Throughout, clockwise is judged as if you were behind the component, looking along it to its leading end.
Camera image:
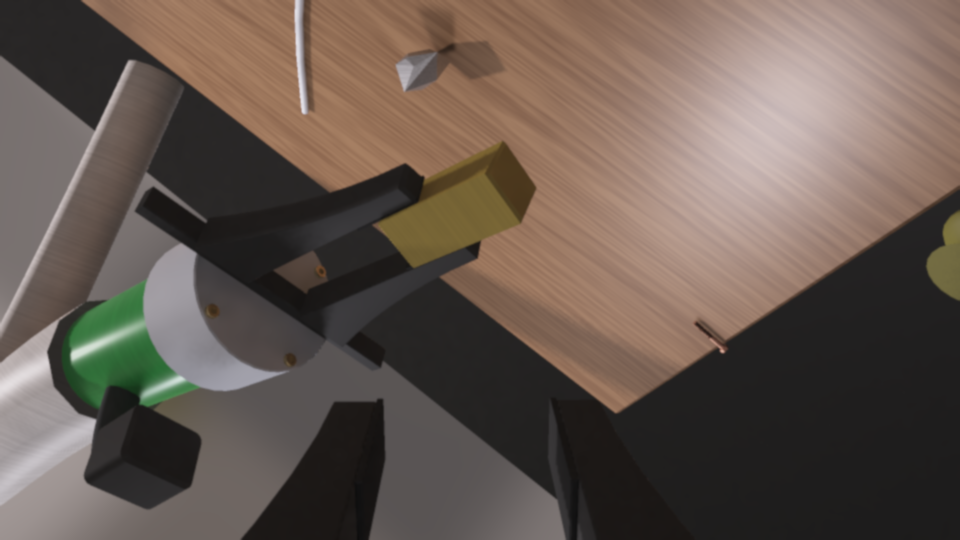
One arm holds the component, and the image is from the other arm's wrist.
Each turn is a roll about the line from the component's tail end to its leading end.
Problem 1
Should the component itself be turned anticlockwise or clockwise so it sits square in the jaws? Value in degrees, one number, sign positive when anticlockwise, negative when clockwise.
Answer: -15.1
